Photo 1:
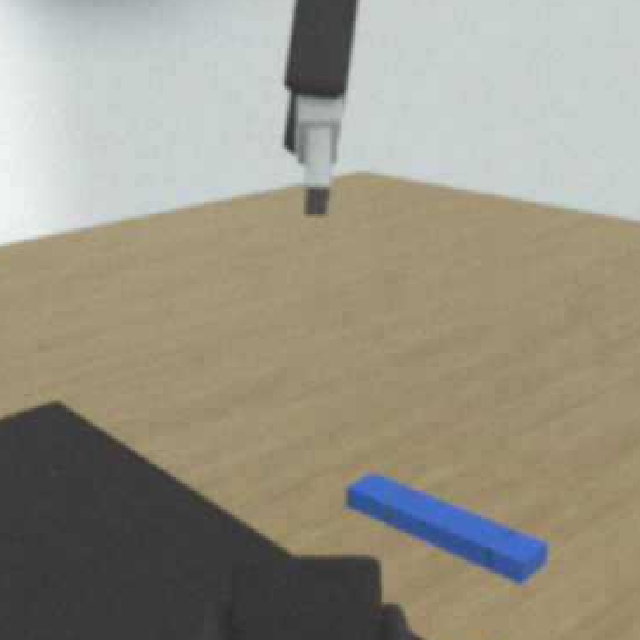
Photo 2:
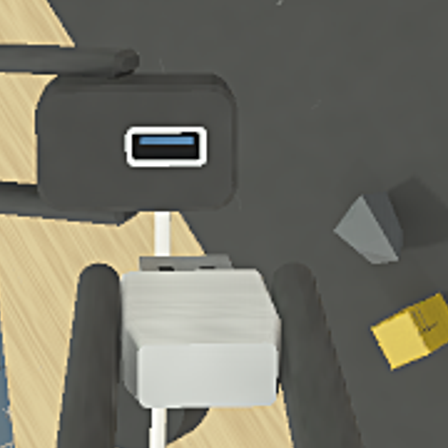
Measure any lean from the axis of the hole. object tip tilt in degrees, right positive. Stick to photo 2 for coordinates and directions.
-2

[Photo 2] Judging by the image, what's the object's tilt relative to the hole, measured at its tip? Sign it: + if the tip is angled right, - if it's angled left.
-2°

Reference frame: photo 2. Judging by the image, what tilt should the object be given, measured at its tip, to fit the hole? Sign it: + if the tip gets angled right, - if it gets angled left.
2°

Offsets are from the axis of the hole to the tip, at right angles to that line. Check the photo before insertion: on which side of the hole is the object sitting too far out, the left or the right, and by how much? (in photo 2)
The right, 0.9 mm

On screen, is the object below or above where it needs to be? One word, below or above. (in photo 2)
below
